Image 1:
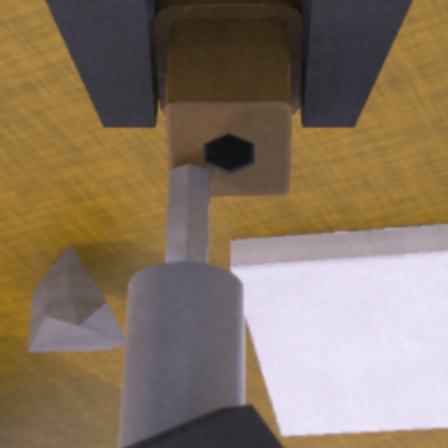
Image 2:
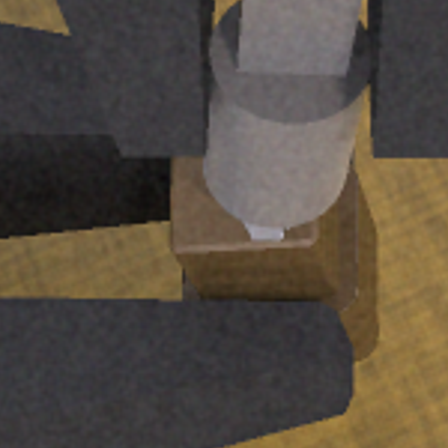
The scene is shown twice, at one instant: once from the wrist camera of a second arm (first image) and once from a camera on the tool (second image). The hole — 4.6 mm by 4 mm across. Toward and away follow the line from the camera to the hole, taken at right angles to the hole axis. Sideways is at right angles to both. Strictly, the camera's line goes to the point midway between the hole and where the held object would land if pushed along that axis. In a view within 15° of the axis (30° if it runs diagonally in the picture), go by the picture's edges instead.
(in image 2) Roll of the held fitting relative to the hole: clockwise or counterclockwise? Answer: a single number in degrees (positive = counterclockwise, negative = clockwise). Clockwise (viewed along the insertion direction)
0.0
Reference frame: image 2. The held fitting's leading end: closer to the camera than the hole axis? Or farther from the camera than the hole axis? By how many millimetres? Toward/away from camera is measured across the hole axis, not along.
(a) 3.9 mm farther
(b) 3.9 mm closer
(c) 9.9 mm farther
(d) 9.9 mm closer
b
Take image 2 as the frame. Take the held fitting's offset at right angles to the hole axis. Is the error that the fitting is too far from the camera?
No
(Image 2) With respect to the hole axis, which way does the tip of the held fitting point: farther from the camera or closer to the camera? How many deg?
6.3° farther
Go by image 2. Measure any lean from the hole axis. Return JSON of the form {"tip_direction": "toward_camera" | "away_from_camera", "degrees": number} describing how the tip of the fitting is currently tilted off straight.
{"tip_direction": "away_from_camera", "degrees": 6.3}
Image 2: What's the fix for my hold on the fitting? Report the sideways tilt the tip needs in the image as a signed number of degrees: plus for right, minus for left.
11.8°
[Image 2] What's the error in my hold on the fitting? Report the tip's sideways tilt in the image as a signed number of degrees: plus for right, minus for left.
-11.8°
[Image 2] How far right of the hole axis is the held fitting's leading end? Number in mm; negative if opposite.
0.3
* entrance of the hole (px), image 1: [229, 154]
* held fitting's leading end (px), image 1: [189, 175]
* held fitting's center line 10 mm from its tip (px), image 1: [186, 282]
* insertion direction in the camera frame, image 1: [0.00, -0.64, 0.77]
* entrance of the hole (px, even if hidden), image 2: [242, 181]
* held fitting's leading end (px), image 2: [266, 219]
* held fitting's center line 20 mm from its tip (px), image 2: [283, 107]
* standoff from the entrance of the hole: 0.5 mm
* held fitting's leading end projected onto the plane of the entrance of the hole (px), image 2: [268, 222]
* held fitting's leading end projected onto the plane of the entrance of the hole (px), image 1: [190, 170]
